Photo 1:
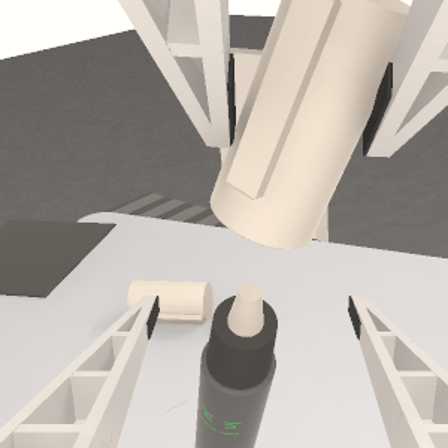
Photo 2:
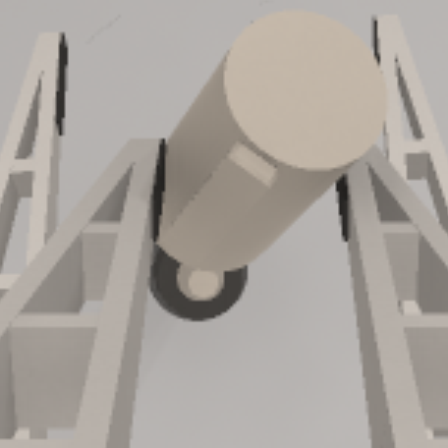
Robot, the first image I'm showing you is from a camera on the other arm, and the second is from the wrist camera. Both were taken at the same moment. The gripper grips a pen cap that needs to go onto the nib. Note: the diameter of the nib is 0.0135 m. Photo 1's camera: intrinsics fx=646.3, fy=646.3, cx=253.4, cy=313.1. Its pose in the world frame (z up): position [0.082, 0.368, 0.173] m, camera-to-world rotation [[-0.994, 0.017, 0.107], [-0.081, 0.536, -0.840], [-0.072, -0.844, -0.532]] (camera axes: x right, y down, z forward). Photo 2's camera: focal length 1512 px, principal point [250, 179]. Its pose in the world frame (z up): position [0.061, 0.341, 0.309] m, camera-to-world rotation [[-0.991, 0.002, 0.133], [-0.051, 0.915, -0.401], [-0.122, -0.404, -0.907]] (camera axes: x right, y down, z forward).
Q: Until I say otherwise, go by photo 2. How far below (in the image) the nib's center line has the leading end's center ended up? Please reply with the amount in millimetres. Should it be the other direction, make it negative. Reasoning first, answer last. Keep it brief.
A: Leading end at [210, 204], nib at [203, 282]
Gap along the axis ≈ 6.6 mm
Pushed straight on, it lands at [208, 203]
Its miss has a component of 79.9 px toward the top of the picture
Scale that way ≈ 7.35 px/mm
Offset = 79.9 / 7.35 = 10.9 mm
Answer: -10.9

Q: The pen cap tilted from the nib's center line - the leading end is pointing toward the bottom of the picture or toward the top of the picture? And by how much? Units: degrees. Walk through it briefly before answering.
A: Leading end at [210, 204]
30 mm back along its center line: [281, 118]
If it were straight, that would be at [221, 210]
The difference has a component of 91.9 px toward the top of the picture
At about 8.85 px/mm, that's 91.9 / 8.85 = 10.4 mm
Its back end leans asin(10.4 / 30) = 20° that way, so its leading end points toward the bottom of the picture
Answer: Down, 20°
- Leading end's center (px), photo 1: [261, 218]
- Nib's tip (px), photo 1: [250, 291]
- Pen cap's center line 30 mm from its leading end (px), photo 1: [331, 48]
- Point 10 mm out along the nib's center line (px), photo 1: [256, 255]
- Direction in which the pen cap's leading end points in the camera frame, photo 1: [-0.34, 0.76, 0.56]
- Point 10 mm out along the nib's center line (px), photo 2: [206, 288]
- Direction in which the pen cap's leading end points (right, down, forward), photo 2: [-0.30, 0.34, 0.89]
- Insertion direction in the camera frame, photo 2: [-0.07, -0.01, 1.00]
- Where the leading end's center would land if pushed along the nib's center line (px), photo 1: [257, 242]
